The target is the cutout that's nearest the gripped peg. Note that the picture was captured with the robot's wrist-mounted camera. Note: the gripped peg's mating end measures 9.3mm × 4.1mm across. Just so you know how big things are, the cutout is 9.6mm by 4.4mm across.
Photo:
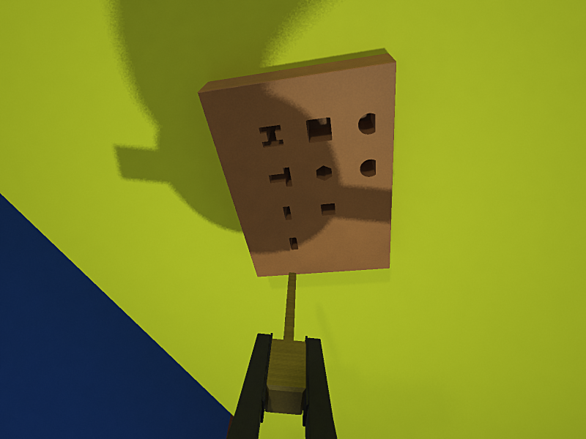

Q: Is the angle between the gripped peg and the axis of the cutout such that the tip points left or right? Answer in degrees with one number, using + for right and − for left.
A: -0.7
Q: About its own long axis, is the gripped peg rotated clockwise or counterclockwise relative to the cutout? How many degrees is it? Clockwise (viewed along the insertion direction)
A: 13.3° clockwise
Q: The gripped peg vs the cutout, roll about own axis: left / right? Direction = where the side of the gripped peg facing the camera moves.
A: right
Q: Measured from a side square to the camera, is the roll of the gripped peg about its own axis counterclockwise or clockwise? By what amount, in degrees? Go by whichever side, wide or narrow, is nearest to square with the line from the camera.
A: 1.9° clockwise
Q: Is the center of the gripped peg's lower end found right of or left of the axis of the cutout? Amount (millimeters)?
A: 0.7 mm right
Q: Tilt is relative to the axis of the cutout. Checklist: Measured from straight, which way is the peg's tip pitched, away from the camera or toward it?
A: The tip is pitched 14.1° away from the camera.
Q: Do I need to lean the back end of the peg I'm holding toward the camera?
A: No.
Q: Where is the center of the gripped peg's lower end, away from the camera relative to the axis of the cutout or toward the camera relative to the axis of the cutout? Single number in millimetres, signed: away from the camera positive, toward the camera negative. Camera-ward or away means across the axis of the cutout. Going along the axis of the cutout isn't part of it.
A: 2.2
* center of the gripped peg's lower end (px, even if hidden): [291, 279]
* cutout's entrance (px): [293, 243]
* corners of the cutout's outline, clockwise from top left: [288, 237], [296, 237], [298, 249], [291, 249]
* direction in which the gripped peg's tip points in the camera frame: [0.03, -0.39, 0.92]
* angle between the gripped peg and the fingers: 0.0°
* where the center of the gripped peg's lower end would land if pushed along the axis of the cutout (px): [294, 246]
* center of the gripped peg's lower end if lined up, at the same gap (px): [290, 276]
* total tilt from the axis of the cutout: 14.1°
